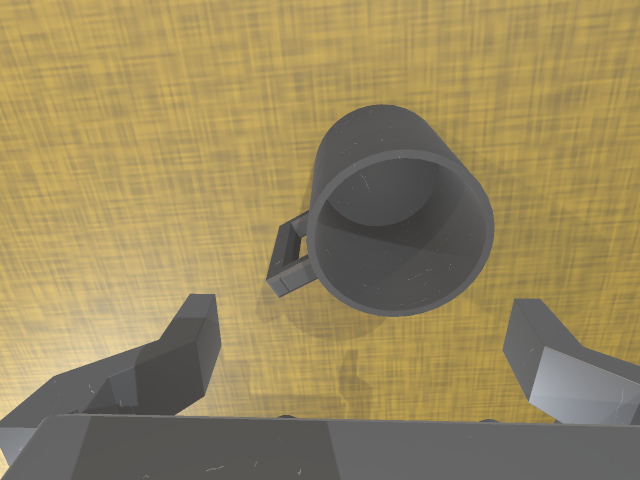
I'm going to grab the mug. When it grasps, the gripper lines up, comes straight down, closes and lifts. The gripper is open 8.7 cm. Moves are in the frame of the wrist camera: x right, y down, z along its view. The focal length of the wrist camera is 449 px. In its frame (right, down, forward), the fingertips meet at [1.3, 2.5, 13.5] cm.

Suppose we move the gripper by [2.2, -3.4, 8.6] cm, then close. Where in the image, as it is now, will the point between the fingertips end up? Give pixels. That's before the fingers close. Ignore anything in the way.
[389, 222]

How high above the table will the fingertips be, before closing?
6.7 cm

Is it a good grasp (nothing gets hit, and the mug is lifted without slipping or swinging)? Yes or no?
Yes
